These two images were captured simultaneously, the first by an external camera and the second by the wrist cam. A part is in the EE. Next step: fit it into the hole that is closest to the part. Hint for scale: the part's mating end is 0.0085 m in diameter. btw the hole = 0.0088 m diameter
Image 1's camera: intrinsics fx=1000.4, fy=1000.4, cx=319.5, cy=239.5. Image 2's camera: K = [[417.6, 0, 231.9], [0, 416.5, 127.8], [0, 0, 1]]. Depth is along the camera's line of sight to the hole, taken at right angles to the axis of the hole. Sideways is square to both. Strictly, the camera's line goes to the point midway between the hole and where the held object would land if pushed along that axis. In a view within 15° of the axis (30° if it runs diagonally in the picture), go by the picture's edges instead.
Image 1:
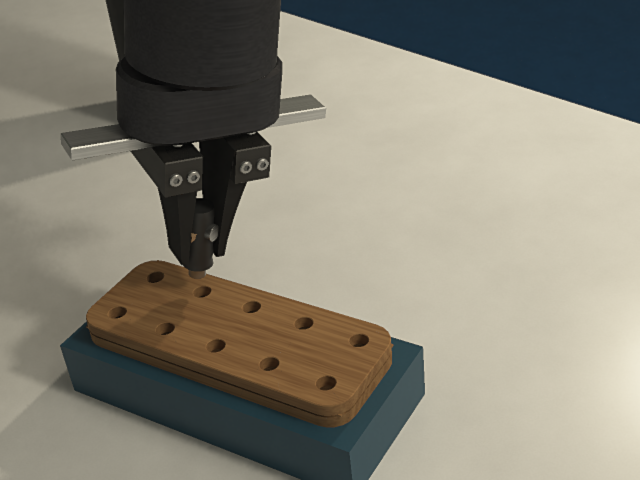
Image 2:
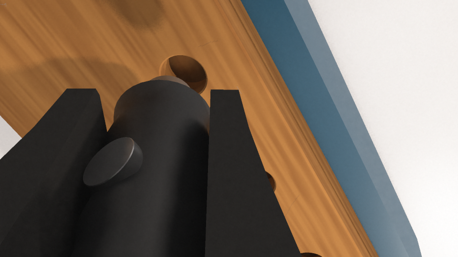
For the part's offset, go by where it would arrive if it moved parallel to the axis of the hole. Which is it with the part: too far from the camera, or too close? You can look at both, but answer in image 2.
Too close to the camera, 1.4 mm.
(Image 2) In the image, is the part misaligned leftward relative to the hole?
Yes
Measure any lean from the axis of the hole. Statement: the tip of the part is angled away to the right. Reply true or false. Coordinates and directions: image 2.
false
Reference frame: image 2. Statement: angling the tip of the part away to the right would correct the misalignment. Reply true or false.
true
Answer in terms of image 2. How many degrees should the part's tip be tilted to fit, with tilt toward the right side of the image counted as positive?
10.5°
